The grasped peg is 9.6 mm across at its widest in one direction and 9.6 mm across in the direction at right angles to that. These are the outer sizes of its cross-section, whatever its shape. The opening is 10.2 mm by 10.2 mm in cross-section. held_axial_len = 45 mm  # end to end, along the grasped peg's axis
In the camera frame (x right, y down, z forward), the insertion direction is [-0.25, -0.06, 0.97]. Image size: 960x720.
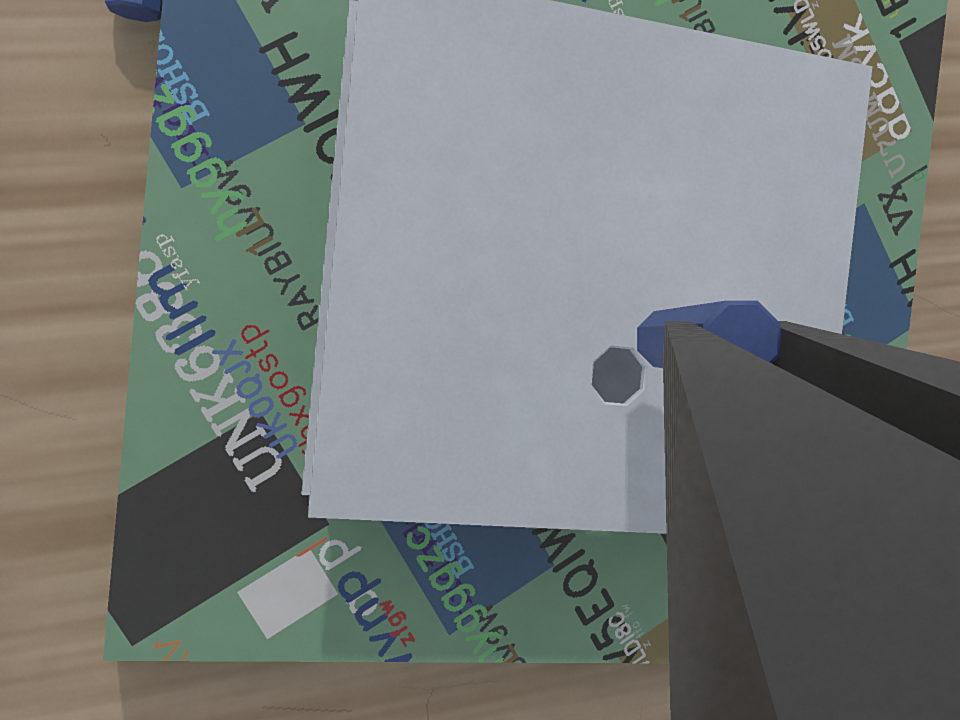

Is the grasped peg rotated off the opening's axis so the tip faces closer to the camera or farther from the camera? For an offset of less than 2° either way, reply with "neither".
Farther
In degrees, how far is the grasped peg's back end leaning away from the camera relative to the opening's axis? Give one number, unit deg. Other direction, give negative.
-14
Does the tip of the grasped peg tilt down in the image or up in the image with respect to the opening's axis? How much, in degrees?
0°
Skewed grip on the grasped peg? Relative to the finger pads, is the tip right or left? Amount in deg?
1° left
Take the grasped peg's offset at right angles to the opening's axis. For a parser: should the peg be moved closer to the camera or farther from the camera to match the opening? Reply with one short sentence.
It should be moved closer to the camera.
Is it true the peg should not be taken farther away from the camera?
Yes
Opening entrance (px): [619, 375]
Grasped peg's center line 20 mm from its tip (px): [693, 339]
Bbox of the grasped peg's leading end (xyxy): [639, 314, 688, 363]
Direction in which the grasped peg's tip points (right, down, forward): [-0.01, -0.02, 1.00]
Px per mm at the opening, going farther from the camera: 5.0
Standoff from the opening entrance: 11.1 mm
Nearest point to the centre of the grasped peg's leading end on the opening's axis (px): [644, 380]
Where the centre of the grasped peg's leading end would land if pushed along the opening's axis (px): [637, 337]
